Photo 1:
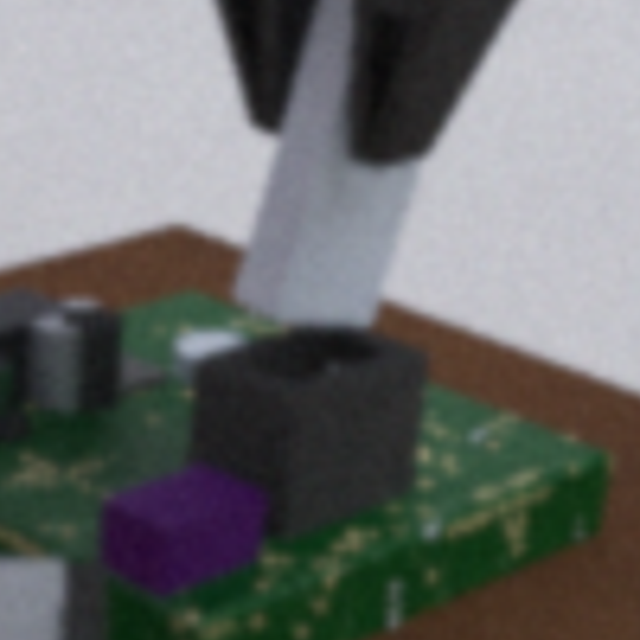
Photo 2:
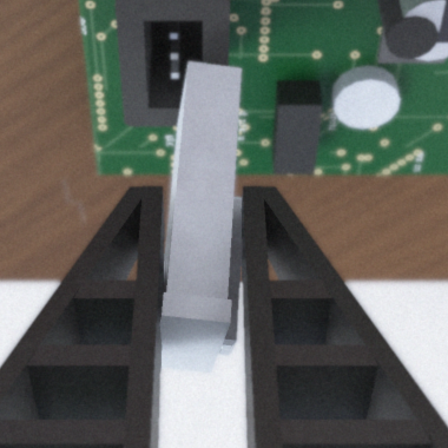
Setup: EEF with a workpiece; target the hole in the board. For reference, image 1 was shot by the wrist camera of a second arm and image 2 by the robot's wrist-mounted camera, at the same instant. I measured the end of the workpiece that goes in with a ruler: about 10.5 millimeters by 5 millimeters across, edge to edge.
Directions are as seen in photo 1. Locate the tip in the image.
[301, 314]
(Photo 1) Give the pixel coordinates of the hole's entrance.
[314, 356]
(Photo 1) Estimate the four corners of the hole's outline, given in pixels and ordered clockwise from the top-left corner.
[237, 360], [333, 330], [388, 351], [292, 383]
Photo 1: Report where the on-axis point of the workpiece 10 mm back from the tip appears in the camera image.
[340, 189]
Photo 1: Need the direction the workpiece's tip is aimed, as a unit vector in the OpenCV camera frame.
[-0.26, 0.90, 0.35]
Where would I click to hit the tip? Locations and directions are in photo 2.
[208, 94]
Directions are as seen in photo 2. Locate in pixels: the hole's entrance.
[174, 66]
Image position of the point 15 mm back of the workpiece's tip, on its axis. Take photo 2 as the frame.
[197, 230]
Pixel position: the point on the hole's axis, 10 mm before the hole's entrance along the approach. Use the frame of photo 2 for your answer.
[172, 137]
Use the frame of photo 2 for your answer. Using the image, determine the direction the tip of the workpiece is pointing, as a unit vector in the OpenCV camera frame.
[0.07, -0.86, 0.51]
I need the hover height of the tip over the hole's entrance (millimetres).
1.9
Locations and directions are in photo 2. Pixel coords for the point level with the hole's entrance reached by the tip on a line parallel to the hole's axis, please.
[208, 82]
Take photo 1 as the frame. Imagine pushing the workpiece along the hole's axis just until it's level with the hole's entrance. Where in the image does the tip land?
[299, 337]
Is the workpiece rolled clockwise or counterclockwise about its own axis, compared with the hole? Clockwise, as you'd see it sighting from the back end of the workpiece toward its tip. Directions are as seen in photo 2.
clockwise
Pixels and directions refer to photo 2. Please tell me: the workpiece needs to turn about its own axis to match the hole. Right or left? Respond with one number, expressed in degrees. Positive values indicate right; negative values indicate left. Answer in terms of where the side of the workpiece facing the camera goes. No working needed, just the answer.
-7
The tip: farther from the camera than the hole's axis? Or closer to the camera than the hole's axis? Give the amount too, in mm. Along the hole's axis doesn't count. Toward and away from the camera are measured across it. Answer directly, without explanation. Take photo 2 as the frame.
2.0 mm farther
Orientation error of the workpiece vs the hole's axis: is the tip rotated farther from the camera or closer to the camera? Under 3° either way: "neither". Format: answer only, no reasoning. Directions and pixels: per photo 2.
closer
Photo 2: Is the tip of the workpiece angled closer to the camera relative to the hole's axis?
yes
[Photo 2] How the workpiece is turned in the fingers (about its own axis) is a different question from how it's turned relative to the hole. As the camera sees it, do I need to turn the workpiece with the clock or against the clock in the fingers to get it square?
against
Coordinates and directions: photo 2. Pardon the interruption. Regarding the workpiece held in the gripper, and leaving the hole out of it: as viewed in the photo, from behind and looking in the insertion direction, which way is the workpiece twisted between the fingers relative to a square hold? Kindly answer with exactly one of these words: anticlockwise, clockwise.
clockwise
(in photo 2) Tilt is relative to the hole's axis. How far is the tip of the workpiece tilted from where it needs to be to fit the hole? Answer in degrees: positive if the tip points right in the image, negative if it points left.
+4°
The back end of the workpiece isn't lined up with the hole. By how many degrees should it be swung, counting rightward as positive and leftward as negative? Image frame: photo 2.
+4°
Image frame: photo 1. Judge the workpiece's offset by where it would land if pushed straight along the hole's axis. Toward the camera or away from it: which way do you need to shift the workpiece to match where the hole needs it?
Toward
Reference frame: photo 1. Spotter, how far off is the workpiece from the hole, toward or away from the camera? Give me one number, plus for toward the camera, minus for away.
-3.7 mm
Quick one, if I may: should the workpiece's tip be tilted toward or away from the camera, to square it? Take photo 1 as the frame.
Away
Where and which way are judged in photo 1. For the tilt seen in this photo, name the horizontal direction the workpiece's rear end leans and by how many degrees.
Right, 11°
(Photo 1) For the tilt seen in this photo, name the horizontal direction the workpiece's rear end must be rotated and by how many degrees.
Left, 11°
